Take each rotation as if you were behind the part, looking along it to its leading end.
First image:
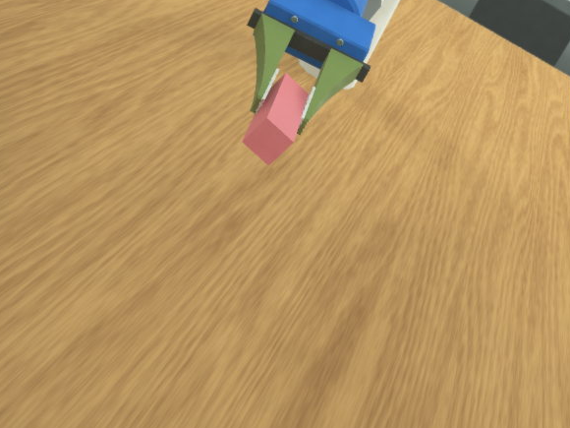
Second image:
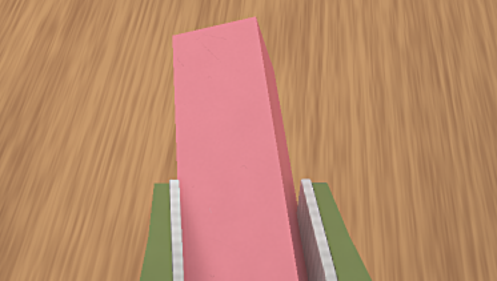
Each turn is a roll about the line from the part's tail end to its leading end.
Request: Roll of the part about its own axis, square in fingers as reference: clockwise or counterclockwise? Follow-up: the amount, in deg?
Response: counterclockwise, 18°

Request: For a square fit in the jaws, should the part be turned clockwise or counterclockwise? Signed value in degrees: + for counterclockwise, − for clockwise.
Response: -18

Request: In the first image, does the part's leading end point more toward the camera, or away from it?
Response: toward
